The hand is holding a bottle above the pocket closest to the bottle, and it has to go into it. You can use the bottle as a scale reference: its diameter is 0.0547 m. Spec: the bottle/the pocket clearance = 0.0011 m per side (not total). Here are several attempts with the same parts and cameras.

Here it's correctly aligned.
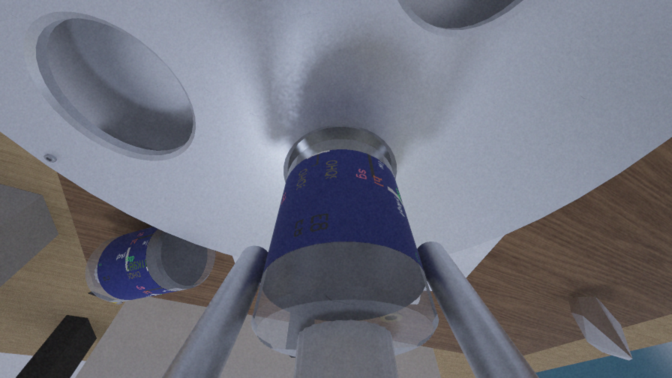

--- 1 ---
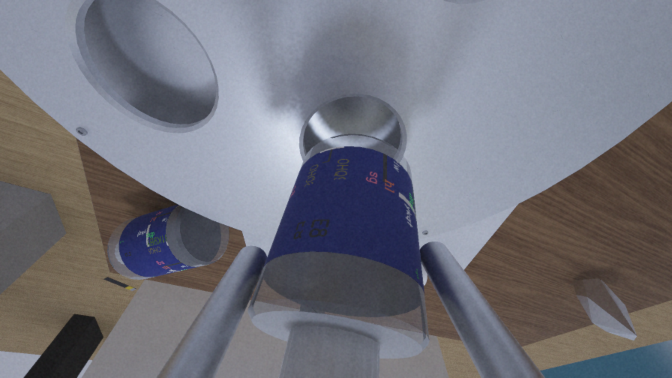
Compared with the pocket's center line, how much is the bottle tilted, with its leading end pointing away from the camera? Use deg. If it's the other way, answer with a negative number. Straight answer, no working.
-5
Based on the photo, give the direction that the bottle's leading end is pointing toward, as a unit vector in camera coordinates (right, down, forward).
[0.15, -0.72, 0.67]

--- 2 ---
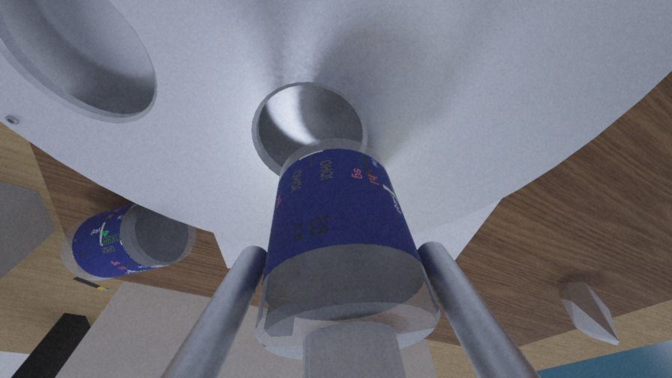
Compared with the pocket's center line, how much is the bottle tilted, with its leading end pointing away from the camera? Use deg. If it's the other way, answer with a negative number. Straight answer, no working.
-1
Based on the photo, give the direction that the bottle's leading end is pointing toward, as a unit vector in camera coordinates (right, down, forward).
[-0.08, -0.67, 0.74]

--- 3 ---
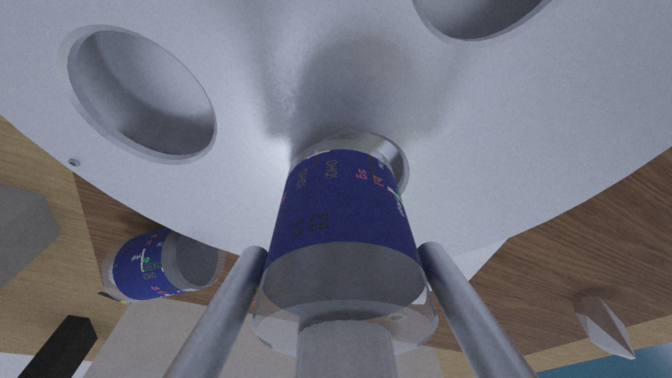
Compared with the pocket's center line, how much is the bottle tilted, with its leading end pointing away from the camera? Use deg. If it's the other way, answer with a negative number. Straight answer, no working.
0
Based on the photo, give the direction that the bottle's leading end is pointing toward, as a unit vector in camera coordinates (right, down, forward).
[0.00, -0.66, 0.76]

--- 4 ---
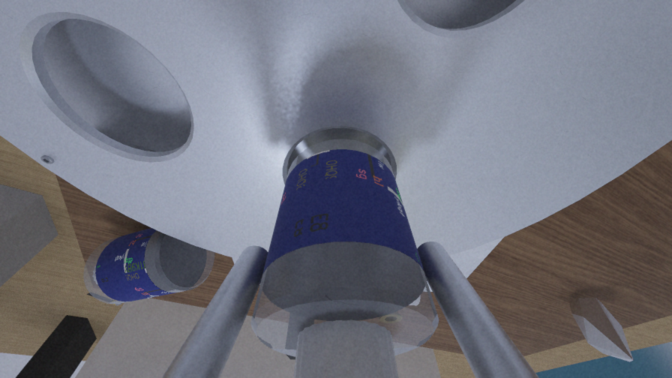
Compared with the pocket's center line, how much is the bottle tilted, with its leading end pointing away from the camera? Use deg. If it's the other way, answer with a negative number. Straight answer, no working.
0
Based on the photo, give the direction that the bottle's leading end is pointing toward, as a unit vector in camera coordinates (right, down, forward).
[0.00, -0.66, 0.76]

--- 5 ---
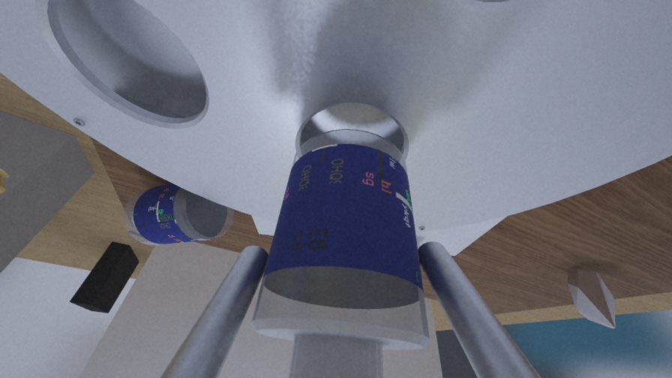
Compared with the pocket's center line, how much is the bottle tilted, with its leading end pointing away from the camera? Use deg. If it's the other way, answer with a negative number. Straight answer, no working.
-1
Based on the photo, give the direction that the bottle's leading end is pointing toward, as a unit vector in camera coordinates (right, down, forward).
[0.08, -0.80, 0.60]

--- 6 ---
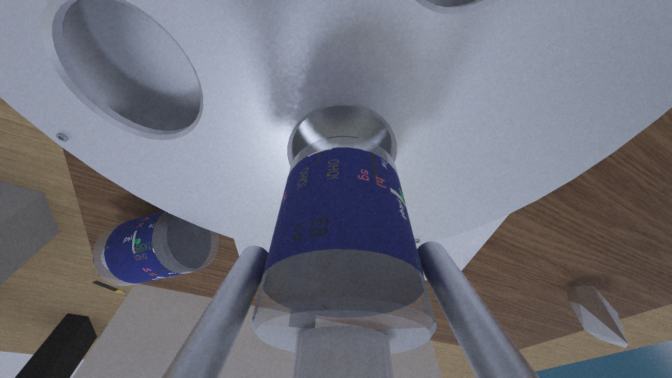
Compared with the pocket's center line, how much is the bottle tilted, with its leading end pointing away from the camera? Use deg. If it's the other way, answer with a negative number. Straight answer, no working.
-4
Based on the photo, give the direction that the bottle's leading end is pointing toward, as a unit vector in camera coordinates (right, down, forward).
[0.02, -0.70, 0.71]

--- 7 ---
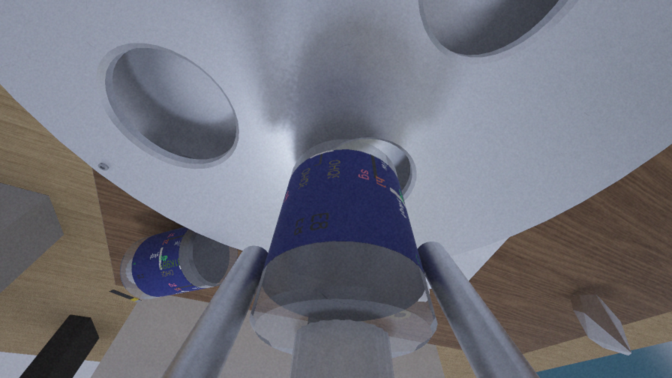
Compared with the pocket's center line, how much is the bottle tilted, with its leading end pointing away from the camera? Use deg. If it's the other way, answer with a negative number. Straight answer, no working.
0
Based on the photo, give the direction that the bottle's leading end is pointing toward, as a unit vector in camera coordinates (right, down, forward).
[0.03, -0.65, 0.76]
